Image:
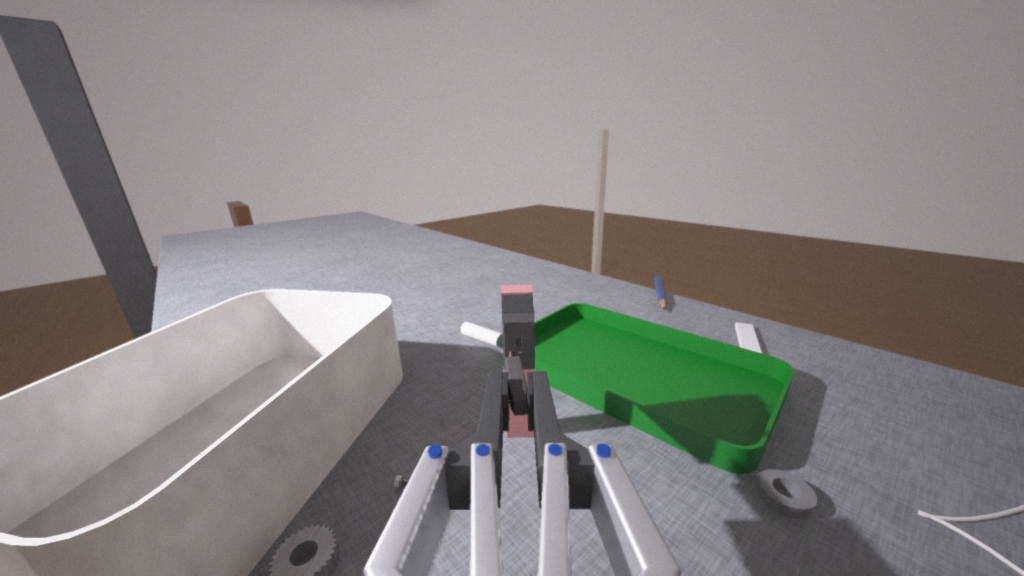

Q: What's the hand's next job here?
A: Swing the grasped USB plug's tail end 4.8 degrees to the left, pivoting on its tip. Shift the grasped USB plug 3.8 mm to the right and 3.7 mm nearer to the camera. Then slide it straight in.
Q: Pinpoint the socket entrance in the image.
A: (518, 345)
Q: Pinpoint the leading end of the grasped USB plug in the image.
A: (511, 358)
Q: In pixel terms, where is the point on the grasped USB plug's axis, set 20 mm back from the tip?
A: (515, 380)
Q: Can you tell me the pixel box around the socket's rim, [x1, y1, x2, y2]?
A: [515, 338, 521, 353]
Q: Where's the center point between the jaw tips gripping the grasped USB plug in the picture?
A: (517, 389)
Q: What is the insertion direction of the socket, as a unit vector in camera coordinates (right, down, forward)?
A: [0.01, -0.37, 0.93]
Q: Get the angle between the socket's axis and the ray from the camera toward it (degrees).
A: 29.1 degrees
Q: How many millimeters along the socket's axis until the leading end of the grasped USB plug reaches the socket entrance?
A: 5.8 mm
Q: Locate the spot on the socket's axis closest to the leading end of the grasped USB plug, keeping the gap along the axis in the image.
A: (519, 351)
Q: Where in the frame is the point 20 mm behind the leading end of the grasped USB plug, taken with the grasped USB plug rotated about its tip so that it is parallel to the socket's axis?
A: (511, 380)
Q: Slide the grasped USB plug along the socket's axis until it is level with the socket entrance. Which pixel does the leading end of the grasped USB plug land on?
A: (511, 352)
